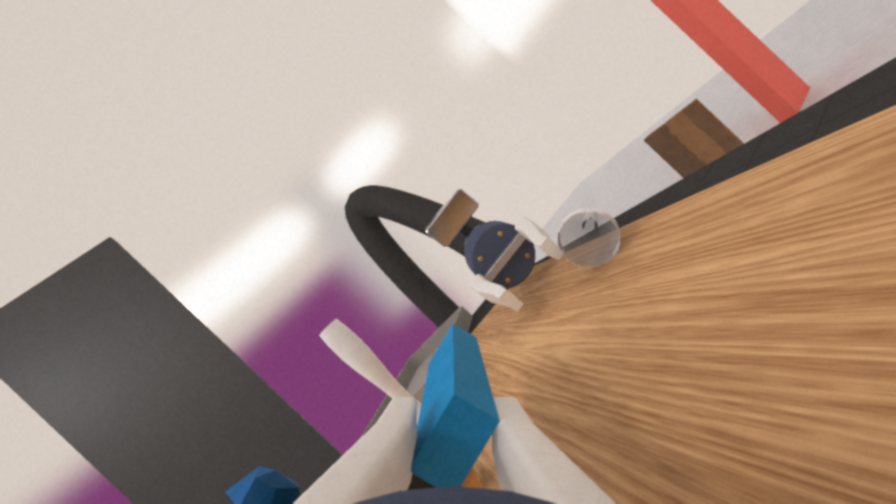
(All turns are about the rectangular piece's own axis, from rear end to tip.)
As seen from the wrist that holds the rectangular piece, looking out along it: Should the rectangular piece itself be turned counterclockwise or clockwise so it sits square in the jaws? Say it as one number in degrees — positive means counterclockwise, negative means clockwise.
31
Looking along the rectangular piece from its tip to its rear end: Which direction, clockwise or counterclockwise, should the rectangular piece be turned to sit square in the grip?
clockwise
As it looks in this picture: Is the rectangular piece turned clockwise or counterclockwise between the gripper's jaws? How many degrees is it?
clockwise, 31°
